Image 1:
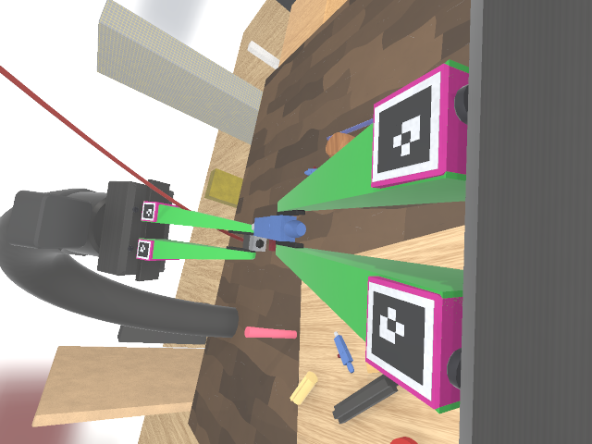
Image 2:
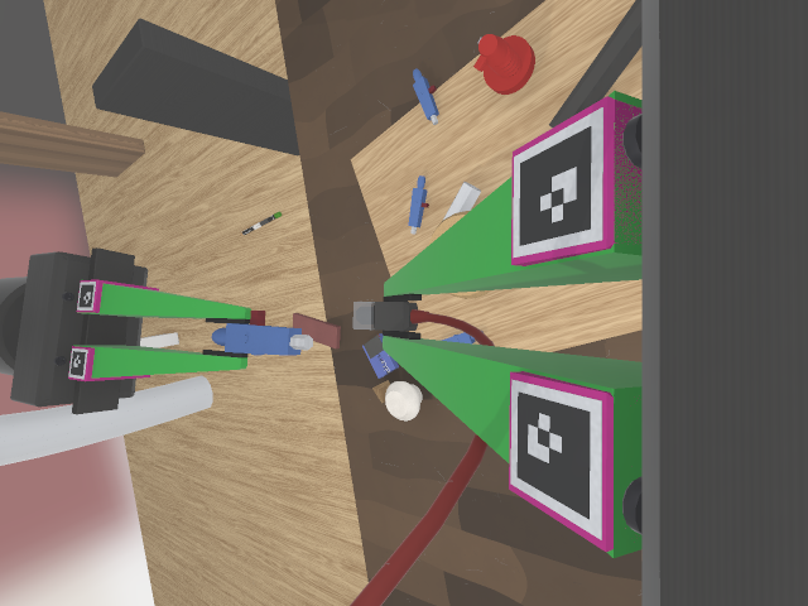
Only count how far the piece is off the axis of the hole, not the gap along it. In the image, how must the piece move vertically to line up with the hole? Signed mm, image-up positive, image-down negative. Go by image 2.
+11.6 mm

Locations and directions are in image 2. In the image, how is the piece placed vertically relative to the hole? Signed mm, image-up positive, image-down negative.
-11.6 mm

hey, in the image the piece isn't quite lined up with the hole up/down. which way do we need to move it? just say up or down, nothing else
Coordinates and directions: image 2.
up

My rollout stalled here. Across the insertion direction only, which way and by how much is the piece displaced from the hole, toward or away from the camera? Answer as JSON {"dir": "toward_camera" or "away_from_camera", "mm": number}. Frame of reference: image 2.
{"dir": "toward_camera", "mm": 10.7}

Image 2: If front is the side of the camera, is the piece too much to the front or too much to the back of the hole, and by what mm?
Too much to the front, 10.7 mm.

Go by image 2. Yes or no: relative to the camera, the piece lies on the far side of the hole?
No
